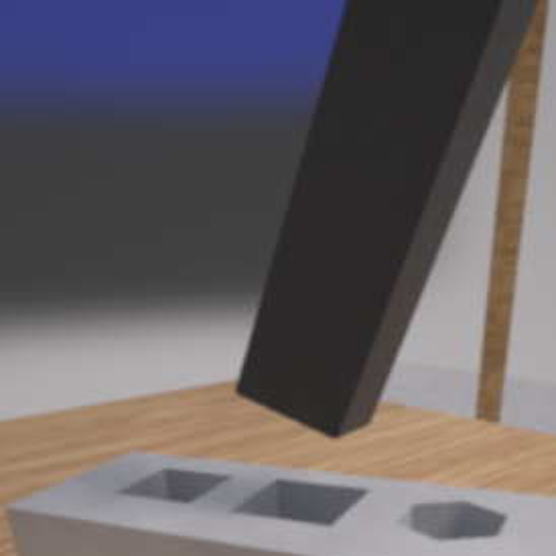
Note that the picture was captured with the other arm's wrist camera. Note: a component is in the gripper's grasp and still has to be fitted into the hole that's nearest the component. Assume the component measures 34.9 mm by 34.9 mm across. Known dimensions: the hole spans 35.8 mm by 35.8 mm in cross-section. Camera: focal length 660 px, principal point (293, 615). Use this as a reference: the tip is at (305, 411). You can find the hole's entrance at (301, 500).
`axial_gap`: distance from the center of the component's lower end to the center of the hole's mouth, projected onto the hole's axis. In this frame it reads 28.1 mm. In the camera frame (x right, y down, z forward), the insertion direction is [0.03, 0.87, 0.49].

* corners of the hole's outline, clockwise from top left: (228, 512), (277, 478), (370, 489), (331, 526)
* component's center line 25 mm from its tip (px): (333, 330)
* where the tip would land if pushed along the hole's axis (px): (307, 496)
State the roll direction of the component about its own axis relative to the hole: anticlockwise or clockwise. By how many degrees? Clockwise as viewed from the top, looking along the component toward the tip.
2° anticlockwise
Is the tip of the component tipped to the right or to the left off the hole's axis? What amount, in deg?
21° left
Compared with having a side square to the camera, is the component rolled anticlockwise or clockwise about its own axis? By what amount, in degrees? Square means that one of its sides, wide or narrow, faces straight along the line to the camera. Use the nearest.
18° clockwise
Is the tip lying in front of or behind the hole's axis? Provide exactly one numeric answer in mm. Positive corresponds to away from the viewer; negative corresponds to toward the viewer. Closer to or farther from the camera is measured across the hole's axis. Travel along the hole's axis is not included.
4.2
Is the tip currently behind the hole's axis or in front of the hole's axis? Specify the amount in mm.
4.2 mm behind
